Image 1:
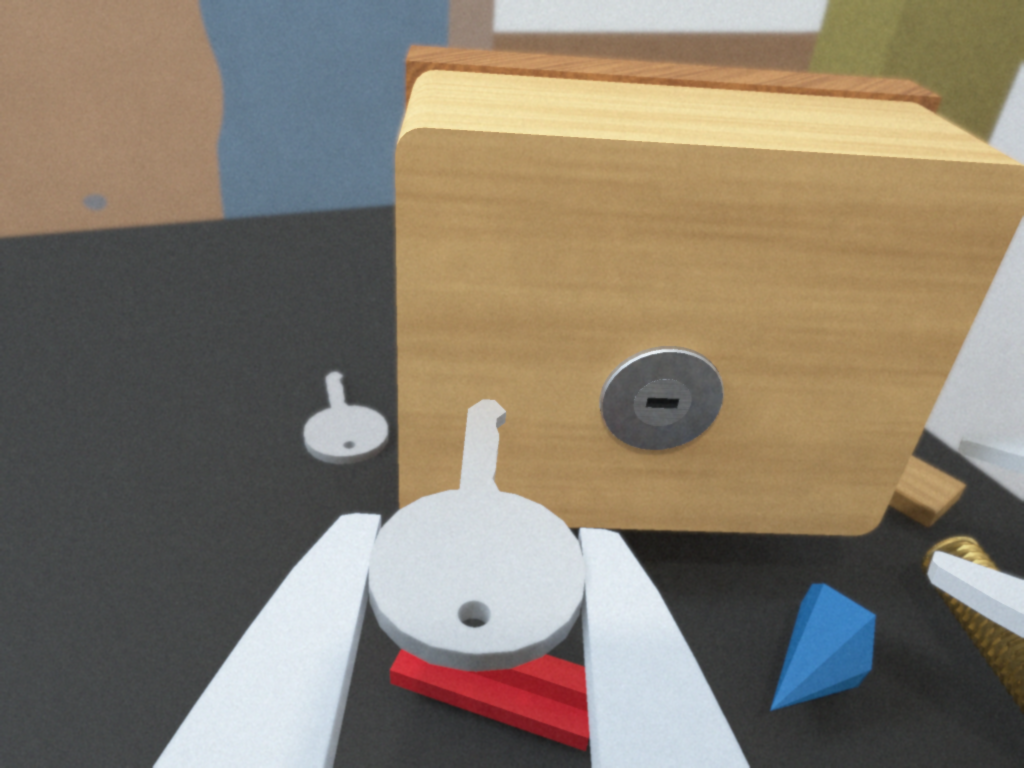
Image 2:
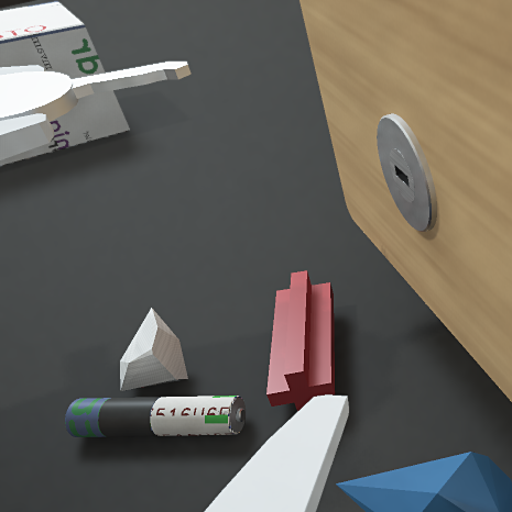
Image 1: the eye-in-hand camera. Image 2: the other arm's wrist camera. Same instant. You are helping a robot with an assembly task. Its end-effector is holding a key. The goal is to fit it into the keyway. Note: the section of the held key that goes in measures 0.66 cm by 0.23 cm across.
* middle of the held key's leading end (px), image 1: [488, 405]
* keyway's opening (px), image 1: [662, 403]
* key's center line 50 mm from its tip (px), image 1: [471, 661]
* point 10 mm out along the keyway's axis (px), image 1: [671, 431]
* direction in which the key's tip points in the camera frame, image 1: [0.02, -0.57, 0.82]
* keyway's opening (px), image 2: [402, 175]
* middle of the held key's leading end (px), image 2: [188, 67]
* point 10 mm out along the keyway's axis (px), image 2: [360, 188]
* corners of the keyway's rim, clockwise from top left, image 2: [394, 164], [408, 176], [409, 187], [396, 175]
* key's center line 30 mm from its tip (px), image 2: [35, 96]
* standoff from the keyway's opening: 31.2 mm
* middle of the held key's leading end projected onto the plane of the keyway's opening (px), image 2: [322, 41]
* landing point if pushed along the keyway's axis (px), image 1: [487, 313]

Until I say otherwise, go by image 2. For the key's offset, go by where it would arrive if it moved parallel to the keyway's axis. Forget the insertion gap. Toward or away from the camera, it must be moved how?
Toward the camera

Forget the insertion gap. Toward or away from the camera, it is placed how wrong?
Too far away from the camera

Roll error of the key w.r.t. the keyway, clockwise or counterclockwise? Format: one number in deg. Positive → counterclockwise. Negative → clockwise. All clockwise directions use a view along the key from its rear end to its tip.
0

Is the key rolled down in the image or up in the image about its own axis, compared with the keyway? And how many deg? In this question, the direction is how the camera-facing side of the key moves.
0 degrees

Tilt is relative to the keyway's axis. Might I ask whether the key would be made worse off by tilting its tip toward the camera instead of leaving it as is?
Yes

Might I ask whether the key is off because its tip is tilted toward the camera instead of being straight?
Yes

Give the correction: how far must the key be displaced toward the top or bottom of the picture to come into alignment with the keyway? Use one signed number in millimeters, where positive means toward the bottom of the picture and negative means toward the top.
+33.5 mm

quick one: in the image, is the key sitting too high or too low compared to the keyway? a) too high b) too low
a
